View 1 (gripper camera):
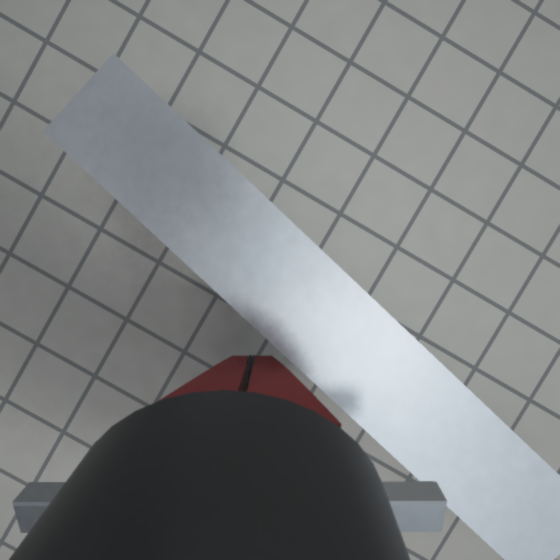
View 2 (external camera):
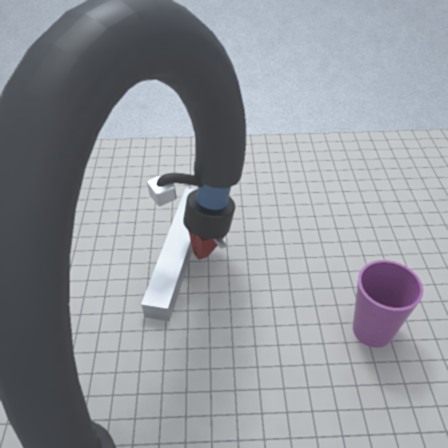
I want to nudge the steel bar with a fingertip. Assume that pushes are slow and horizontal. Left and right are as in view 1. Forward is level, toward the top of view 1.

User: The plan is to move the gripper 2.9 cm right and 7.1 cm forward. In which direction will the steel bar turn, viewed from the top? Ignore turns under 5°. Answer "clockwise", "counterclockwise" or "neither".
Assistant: clockwise

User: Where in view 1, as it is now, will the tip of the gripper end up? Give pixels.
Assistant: (321, 199)

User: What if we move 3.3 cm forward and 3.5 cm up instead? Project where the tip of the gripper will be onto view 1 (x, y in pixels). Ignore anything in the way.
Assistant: (243, 299)
